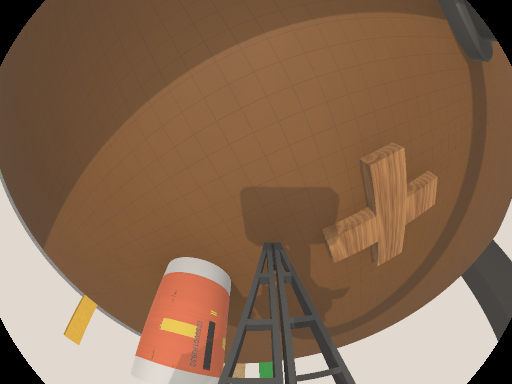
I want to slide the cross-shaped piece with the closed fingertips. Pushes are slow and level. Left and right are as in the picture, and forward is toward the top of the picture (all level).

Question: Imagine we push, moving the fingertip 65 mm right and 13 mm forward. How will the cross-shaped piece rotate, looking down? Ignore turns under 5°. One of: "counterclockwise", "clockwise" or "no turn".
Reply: no turn

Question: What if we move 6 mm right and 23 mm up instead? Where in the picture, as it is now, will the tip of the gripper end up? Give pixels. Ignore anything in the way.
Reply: (285, 273)

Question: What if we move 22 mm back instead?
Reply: (270, 266)
